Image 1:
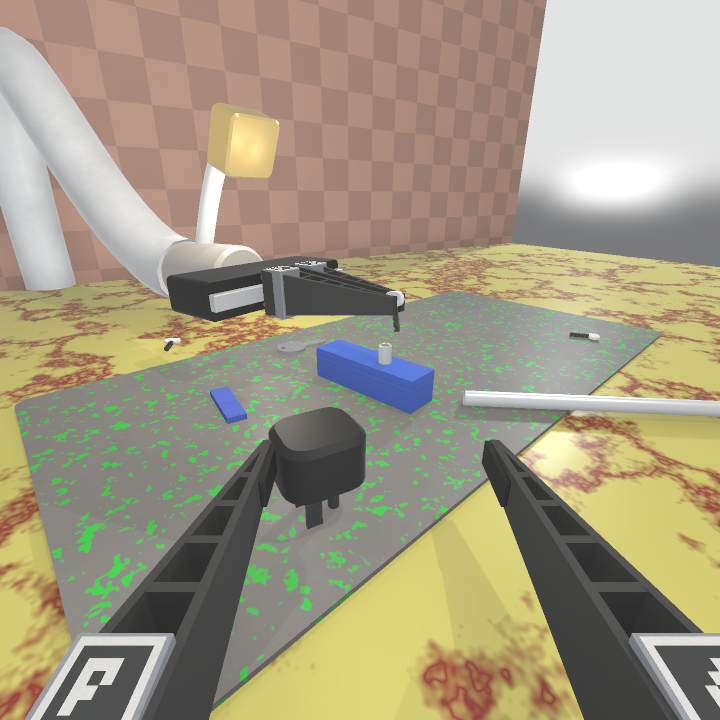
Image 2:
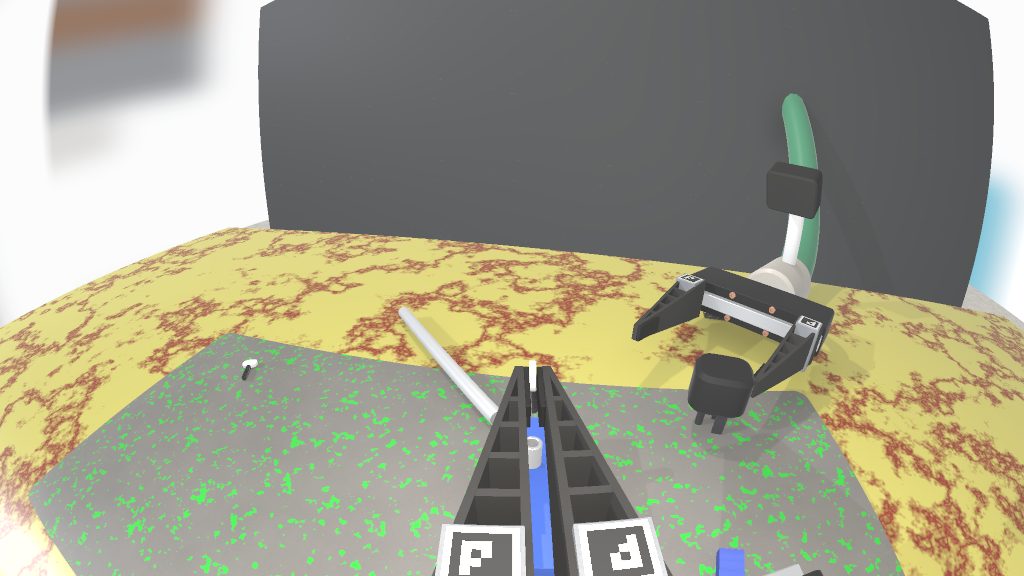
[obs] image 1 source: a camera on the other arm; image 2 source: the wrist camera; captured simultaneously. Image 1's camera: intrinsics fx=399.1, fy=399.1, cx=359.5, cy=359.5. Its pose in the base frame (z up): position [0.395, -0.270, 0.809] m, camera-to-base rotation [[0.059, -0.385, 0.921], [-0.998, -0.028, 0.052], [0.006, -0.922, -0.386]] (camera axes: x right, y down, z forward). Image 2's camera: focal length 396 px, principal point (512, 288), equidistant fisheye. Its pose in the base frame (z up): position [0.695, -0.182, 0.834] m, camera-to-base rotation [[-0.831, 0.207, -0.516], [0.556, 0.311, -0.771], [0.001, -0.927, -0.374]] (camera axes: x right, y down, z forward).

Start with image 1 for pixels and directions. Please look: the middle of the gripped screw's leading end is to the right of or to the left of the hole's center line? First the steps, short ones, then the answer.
Tip at (396, 331), hole at (385, 344)
Gap along the axis ≈ 10.4 mm
Pushed straight in, it lands at (396, 347)
Its miss has a component of 10.9 px to the right
Scale that way ≈ 1.65 px/mm
Offset = 10.9 / 1.65 = 6.6 mm
Answer: Right
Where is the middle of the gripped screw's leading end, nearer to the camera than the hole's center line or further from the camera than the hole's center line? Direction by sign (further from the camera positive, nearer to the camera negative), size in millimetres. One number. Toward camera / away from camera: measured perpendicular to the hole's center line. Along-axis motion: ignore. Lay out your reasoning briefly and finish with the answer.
Image 1: tip at (396, 331), hole at (385, 344)
Image 2: tip at (533, 409), hole at (532, 442)
Let g be the gap along the axis, d the offset away from image 1's camera, and s the offset to the right in image 1
s ≈ 6.6 mm
In image 1 it looks 8.0 mm out along the axis: 0.94 g + 0.35 d = 8.0
In image 2 it looks -0.1 mm across the axis (right is positive): -0.81 d - 0.59 s = -0.1
Solving: g = 10.3 mm, d = -4.7 mm
Answer: -4.7
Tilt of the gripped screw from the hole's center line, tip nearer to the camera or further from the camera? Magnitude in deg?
8 degrees nearer
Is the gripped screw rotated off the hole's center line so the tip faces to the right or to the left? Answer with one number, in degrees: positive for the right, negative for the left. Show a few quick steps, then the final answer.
Tip at (396, 331)
20 mm back along its center line: (394, 297)
If it were straight, that would be at (398, 298)
The difference has a component of 4.2 px to the left
At about 1.74 px/mm, that's 4.2 / 1.74 = 2.4 mm
Its top leans asin(2.4 / 20) = 7° that way, so its tip points to the right
Answer: 7
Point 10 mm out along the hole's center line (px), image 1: (385, 329)
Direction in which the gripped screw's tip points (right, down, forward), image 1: [0.10, 0.96, 0.25]
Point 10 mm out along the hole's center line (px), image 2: (533, 423)
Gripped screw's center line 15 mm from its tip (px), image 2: (533, 383)
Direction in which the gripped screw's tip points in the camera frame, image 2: [0.05, 0.85, 0.53]
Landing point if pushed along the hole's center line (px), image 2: (532, 428)
